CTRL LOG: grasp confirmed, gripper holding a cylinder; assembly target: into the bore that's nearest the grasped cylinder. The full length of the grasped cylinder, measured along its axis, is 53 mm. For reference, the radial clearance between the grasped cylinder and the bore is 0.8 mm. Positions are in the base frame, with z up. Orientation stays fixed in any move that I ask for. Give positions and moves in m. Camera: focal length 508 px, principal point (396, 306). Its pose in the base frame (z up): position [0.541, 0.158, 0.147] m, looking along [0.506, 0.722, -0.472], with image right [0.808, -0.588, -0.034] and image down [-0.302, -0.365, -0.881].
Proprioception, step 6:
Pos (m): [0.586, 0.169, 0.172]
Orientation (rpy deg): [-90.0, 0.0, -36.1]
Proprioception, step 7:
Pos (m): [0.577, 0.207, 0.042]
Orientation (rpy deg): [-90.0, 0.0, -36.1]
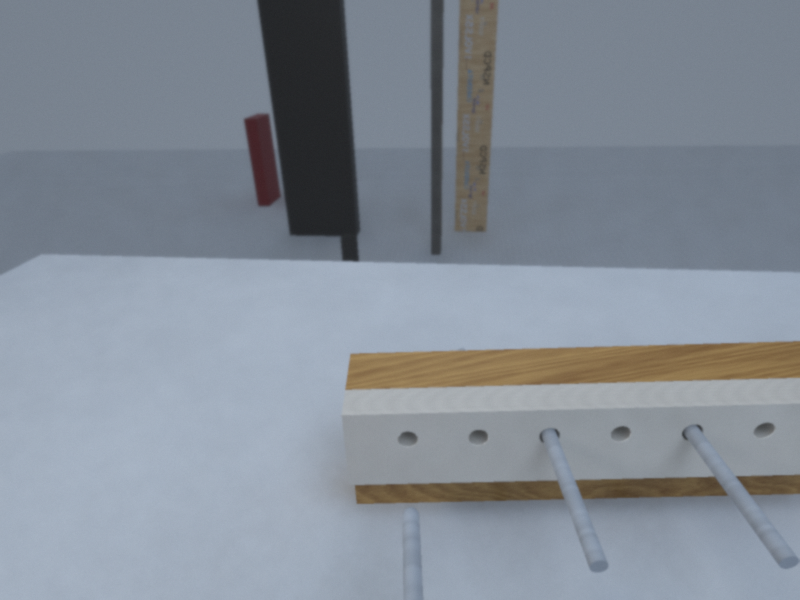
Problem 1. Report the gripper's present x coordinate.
0.577 m

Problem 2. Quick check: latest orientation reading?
[-90.0, 0.0, -36.1]
